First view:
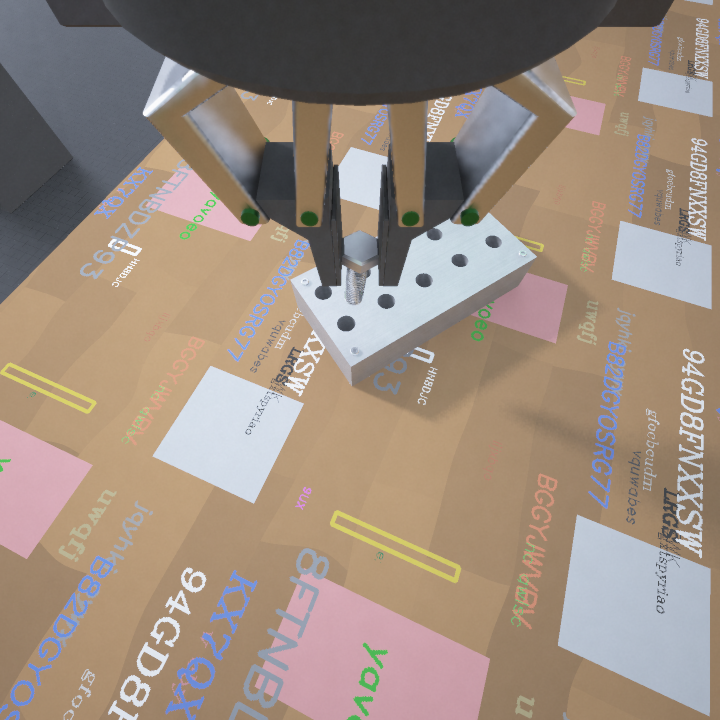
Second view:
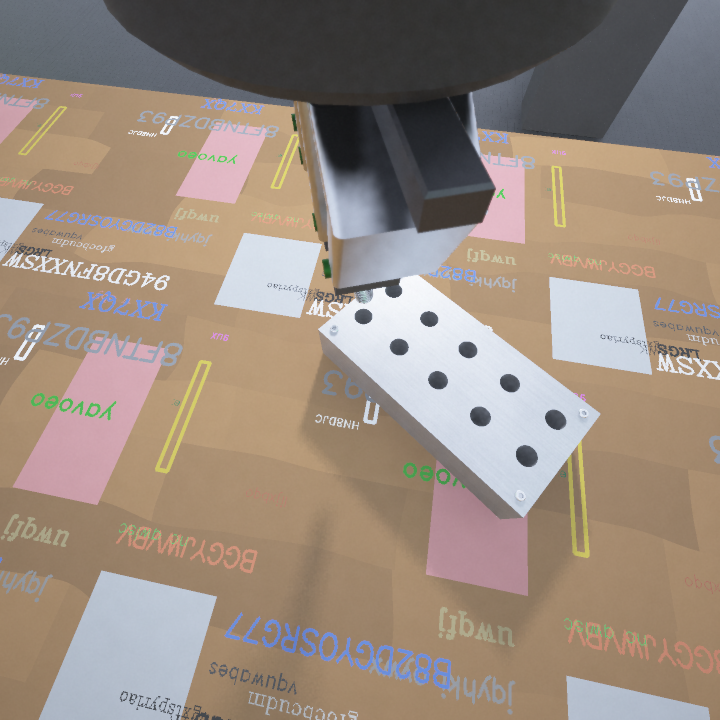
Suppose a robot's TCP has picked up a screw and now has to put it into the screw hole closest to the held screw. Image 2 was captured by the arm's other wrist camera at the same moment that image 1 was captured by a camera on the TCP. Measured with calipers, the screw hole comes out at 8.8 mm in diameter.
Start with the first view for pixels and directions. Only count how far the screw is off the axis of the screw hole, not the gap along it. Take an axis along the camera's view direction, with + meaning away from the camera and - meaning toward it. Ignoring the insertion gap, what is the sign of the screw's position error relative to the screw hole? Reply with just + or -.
-
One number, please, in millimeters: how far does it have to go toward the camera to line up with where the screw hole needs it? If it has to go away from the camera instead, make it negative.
-1.0 mm
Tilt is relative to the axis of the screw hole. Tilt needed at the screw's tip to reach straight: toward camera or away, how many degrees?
Toward, 6°
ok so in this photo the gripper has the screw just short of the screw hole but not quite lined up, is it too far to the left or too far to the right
too far to the right
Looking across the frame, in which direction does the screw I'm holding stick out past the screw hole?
To the right.
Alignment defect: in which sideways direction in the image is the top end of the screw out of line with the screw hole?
Right
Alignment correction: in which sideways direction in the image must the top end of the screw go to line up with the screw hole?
Left
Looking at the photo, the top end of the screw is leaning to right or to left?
right
